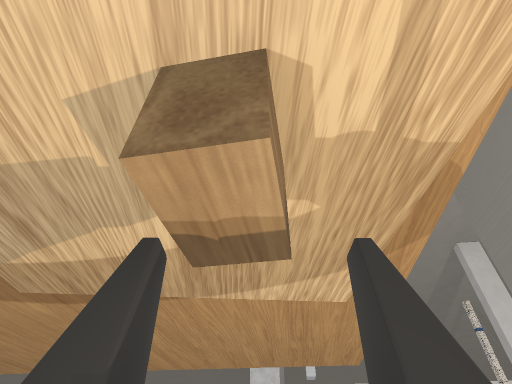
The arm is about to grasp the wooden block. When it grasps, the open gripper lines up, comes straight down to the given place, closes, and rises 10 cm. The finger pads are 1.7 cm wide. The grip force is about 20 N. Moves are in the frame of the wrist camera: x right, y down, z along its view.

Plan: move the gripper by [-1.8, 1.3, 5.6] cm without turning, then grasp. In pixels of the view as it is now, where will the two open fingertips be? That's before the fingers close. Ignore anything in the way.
[162, 251] and [293, 251]

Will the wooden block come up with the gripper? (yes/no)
no

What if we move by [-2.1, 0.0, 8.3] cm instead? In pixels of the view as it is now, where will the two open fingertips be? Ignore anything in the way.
[169, 225] and [283, 225]

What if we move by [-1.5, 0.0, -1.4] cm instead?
[113, 253] and [323, 254]

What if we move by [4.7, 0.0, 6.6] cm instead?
[266, 228] and [391, 228]
